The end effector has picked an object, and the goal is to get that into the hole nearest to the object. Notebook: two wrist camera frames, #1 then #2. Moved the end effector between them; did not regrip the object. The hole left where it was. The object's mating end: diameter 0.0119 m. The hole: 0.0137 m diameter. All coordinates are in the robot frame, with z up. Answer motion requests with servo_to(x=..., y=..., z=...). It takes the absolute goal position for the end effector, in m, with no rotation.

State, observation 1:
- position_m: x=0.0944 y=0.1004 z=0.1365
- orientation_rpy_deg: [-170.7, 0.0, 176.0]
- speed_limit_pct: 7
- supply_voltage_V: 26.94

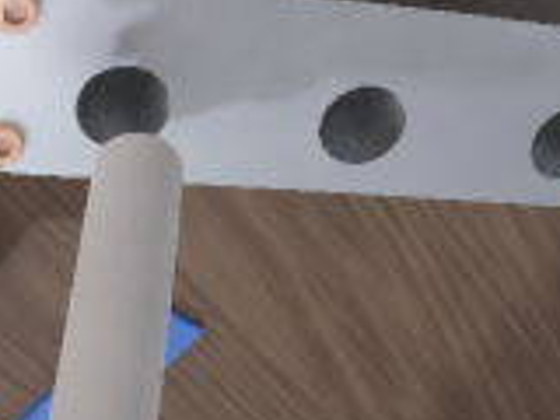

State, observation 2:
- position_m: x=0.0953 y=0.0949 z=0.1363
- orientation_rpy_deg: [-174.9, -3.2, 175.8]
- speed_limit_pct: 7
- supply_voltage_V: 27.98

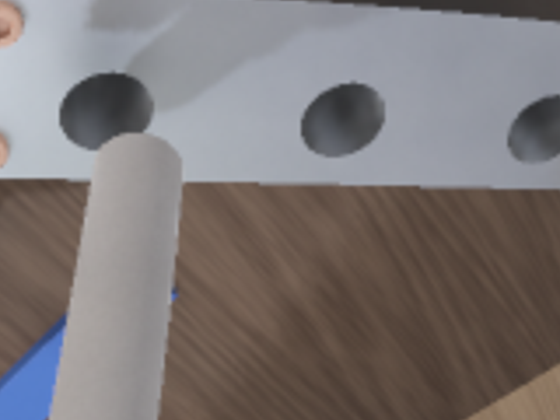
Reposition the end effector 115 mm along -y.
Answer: servo_to(x=0.0953, y=-0.0201, z=0.1363)
